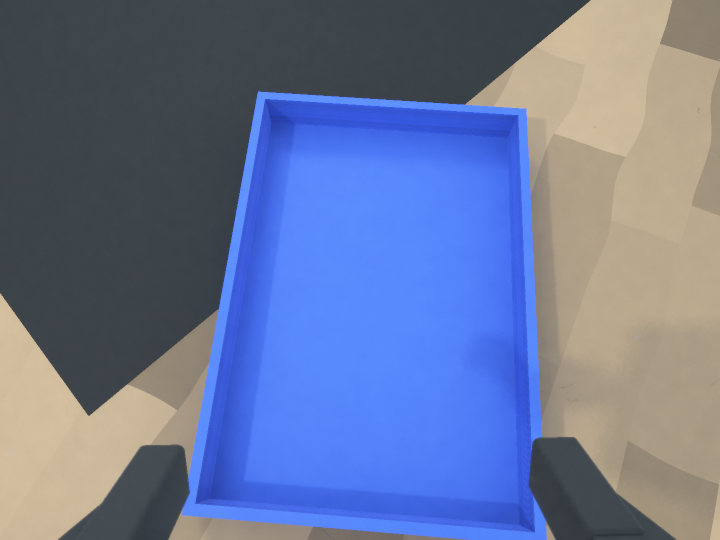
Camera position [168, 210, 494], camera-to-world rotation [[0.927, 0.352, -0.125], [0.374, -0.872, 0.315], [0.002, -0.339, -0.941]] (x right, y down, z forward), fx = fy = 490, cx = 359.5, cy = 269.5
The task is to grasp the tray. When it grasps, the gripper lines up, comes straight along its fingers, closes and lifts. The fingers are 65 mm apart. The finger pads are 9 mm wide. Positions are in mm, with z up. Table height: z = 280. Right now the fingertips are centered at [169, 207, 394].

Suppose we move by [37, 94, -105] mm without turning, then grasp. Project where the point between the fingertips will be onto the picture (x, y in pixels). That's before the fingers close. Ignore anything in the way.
[515, 278]

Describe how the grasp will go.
It's held firmly, and lifts cleanly.
